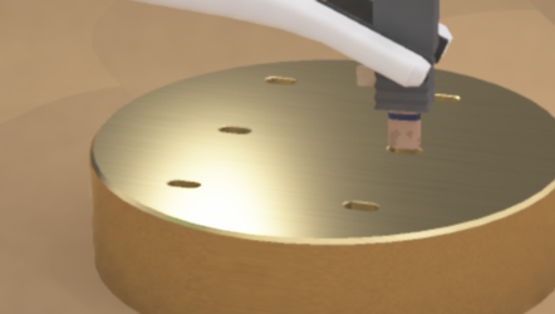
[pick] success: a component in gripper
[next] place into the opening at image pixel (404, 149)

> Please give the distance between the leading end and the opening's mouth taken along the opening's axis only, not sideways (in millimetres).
13.6 mm
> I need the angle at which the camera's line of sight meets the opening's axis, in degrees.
68°
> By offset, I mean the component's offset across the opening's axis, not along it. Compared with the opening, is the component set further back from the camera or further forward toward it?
Further forward
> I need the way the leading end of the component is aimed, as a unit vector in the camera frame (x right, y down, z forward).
[0.03, 0.91, 0.41]
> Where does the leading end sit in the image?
x=403, y=146
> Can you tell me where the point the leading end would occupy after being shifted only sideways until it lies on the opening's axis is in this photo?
x=405, y=82
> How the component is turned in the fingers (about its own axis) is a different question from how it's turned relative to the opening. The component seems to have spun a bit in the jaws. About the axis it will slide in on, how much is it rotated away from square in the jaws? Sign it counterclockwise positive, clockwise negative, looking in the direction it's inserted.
7°
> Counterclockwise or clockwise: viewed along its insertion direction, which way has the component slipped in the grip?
It has slipped counterclockwise in the grip.
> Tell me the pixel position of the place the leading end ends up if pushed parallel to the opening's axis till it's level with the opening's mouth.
x=402, y=216
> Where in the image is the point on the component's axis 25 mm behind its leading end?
x=406, y=10
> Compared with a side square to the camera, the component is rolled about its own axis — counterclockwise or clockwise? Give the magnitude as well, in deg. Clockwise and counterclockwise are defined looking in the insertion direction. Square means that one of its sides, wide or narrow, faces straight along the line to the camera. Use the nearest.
clockwise, 9°
